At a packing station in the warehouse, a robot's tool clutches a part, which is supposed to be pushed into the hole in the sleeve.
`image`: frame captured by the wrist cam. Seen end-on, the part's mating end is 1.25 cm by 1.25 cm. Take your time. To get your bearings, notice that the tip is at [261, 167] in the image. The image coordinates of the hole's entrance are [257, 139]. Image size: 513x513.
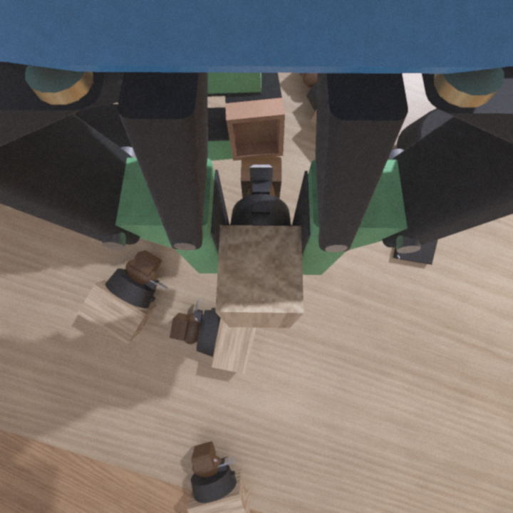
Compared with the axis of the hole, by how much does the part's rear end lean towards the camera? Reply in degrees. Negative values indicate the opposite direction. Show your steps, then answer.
If it were straight, the part would be seen about 50° from end-on
It's seen about 56° from end-on
Its rear end leans 56 - 50 = 6° further from the camera, so its tip points nearer to the camera
So: -6

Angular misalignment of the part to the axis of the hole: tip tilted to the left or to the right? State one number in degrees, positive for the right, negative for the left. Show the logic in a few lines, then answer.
Tip at [261, 167]
50 mm back along its center line: [259, 321]
If it were straight, that would be at [278, 316]
The difference has a component of 20.1 px to the left
At about 3.67 px/mm, that's 20.1 / 3.67 = 5.5 mm
Its rear end leans asin(5.5 / 50) = 6° that way, so its tip points to the right
So: 6

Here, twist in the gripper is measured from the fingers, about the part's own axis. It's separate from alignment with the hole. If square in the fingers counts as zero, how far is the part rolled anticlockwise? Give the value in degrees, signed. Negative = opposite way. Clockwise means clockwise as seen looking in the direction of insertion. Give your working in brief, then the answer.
Across its tip, its midline runs from [243, 167] to [279, 168]
Square in the fingers, that would run from [243, 167] to [279, 168]
So it's rolled about 0°
So: 0

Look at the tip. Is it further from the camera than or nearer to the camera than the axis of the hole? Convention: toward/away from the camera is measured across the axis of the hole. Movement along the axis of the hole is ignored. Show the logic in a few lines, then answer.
Tip at [261, 167], hole at [257, 139]
Gap along the axis ≈ 5.7 mm
Pushed straight in, it lands at [259, 154]
Its miss has a component of 15.4 px further from the camera
Scale that way ≈ 2.23 px/mm
Offset = 15.4 / 2.23 = 6.9 mm
So: Further
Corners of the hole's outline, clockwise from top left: [232, 123], [279, 118], [278, 153], [237, 157]
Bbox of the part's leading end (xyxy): [242, 156, 280, 178]
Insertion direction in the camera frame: [-0.09, -0.91, 0.42]
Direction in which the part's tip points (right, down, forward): [0.02, -0.95, 0.32]
